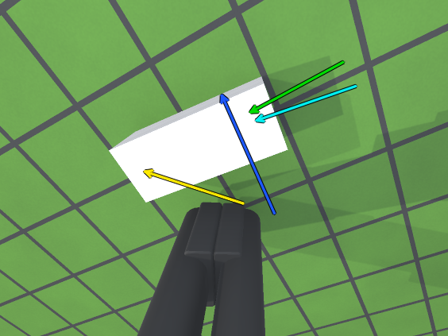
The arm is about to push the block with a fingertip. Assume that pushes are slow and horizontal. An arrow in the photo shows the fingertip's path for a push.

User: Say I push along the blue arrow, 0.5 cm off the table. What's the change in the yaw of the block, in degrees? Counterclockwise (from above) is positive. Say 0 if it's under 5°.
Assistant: 59
